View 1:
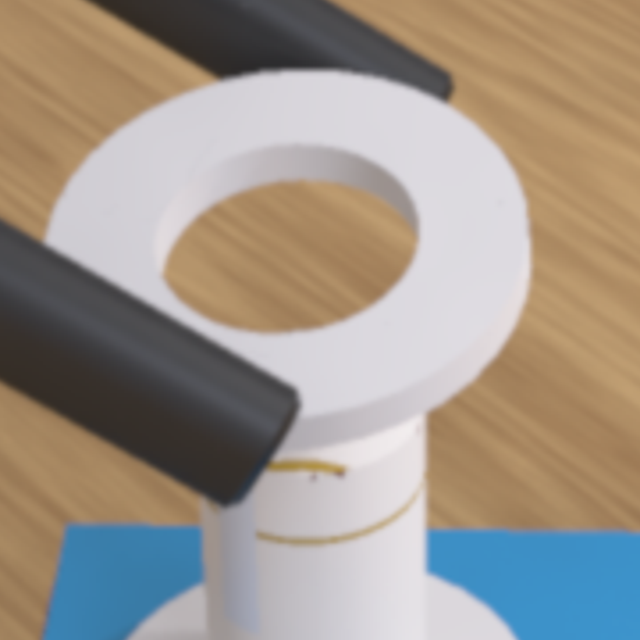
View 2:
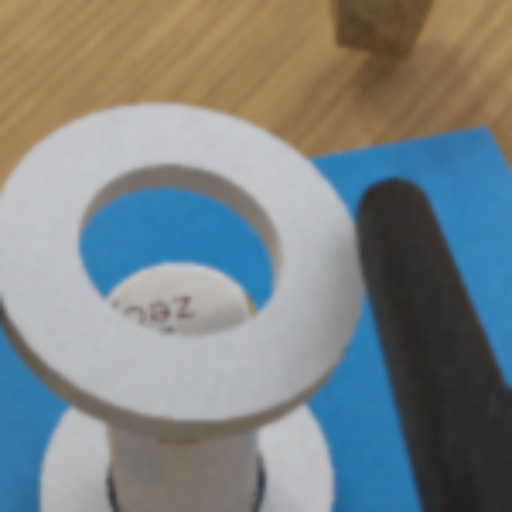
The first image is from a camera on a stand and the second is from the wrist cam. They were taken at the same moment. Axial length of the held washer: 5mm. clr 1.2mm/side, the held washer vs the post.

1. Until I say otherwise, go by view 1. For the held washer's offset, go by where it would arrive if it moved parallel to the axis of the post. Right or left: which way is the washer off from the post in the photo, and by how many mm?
Left, 1.3 mm

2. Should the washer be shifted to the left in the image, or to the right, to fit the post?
It should be shifted to the right.

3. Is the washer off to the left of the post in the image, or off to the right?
It's off to the left.

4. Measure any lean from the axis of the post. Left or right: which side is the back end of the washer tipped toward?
Left

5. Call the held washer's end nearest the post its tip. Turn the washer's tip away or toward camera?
toward

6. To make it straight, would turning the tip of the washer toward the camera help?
Yes

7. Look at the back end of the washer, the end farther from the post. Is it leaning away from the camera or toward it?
Toward it
